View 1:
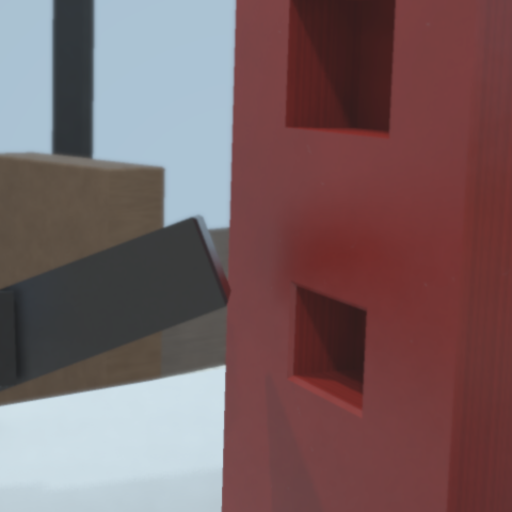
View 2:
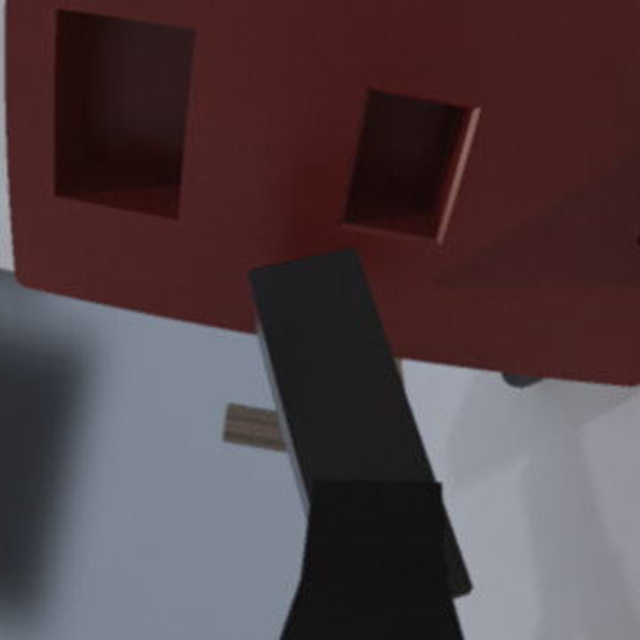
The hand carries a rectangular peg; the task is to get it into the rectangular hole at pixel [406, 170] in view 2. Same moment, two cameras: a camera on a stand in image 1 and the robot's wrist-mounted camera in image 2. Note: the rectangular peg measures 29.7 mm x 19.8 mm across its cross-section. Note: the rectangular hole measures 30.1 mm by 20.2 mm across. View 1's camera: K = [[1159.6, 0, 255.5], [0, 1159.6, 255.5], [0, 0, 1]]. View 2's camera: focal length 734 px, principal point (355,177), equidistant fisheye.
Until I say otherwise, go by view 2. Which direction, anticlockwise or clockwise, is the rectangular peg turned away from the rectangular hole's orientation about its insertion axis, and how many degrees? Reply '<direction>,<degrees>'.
anticlockwise,11
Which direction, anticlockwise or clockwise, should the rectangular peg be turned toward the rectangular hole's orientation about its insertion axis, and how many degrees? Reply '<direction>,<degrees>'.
clockwise,11
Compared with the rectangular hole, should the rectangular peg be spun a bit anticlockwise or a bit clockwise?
clockwise
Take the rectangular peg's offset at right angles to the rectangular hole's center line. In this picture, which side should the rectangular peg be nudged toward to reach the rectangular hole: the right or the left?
It should be nudged toward the right.
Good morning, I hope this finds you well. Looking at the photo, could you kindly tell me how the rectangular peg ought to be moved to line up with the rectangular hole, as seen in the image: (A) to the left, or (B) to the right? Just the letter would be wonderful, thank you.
B
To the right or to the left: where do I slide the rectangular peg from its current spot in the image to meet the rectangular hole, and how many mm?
To the right, 19 mm
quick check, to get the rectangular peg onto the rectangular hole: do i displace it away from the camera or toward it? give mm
toward the camera, 20 mm
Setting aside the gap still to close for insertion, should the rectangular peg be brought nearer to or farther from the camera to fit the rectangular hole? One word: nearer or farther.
nearer
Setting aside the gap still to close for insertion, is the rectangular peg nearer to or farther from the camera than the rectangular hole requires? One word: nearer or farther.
farther
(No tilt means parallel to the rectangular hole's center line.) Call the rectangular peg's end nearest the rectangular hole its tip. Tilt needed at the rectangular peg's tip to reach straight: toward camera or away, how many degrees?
Away, 27°
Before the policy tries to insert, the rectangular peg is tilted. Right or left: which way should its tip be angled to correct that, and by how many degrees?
Right, 19 degrees
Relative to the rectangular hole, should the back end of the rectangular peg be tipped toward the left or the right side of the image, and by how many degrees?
Toward the left side, 19 degrees
